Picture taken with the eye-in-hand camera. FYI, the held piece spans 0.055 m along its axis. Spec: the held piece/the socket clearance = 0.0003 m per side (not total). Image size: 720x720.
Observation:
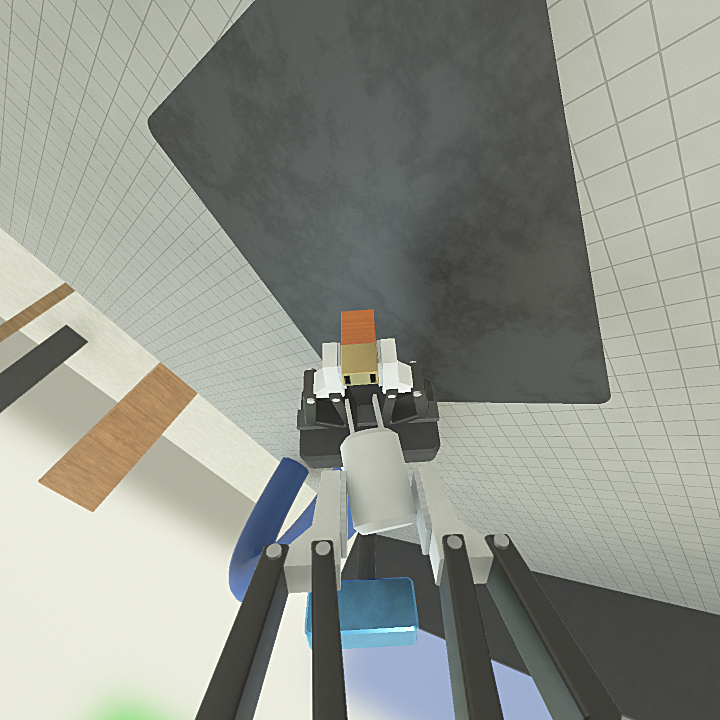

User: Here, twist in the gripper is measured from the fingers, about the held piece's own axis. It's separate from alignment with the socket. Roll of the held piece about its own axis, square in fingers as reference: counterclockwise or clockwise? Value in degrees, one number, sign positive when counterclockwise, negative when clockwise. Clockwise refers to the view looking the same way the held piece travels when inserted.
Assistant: -1

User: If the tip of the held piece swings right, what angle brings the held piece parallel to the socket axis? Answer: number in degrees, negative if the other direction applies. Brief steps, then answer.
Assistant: Tip at (360, 398)
50 mm back along its center line: (384, 516)
If it were straight, that would be at (364, 514)
The difference has a component of 20.1 px right
At about 2.63 px/mm, that's 20.1 / 2.63 = 7.6 mm
Its rear end leans asin(7.6 / 50) = 9° that way, so its tip points left
=> 9

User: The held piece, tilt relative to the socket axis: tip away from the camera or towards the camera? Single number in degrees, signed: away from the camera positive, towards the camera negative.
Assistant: -9

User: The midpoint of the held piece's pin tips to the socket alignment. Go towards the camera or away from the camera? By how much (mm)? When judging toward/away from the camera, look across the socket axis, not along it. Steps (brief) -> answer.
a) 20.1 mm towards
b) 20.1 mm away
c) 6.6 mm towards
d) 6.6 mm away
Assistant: Tip at (360, 398), socket at (360, 379)
Gap along the axis ≈ 15.2 mm
Pushed straight in, it lands at (359, 371)
Its miss has a component of 7.8 px towards the camera
Scale that way ≈ 1.18 px/mm
Offset = 7.8 / 1.18 = 6.6 mm
=> d
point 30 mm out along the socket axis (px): (362, 435)
